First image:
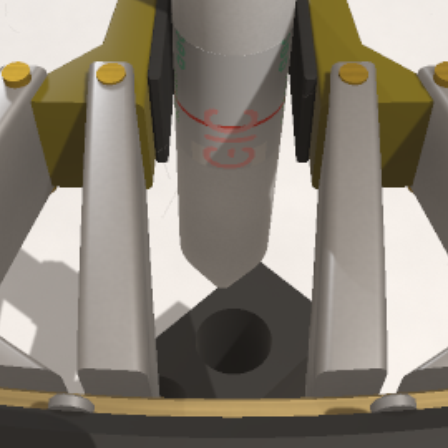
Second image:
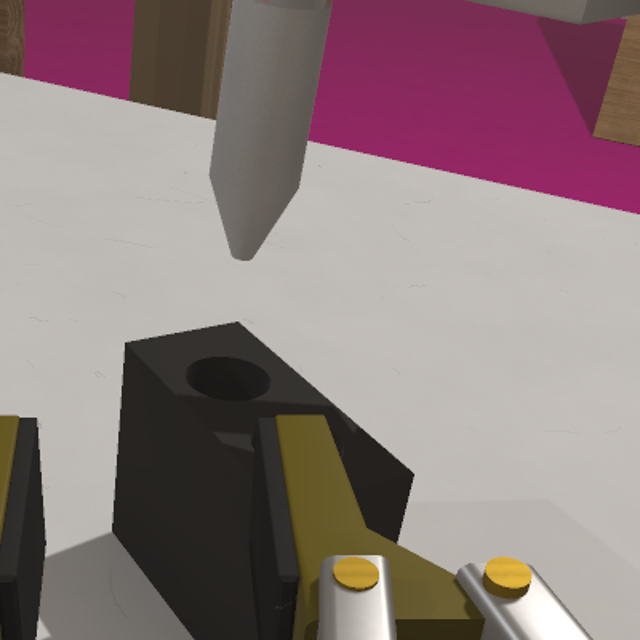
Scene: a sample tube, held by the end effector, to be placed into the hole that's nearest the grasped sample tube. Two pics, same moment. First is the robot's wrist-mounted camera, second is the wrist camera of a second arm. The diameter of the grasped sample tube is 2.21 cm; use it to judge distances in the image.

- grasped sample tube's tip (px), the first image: (222, 279)
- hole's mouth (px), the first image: (233, 340)
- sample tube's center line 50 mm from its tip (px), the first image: (227, 165)
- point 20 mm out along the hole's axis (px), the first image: (233, 309)
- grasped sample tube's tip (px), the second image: (242, 256)
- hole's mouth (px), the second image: (227, 378)
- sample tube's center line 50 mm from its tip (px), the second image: (274, 53)
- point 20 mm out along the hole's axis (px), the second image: (236, 312)
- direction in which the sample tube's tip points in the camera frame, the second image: [-0.10, 0.83, 0.55]
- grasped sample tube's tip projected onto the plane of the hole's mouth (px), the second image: (225, 383)
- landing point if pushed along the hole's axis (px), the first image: (223, 341)

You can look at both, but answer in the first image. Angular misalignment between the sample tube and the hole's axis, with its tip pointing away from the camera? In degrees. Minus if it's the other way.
1

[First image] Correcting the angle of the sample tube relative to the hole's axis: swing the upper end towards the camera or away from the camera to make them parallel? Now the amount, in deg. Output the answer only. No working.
away, 1°
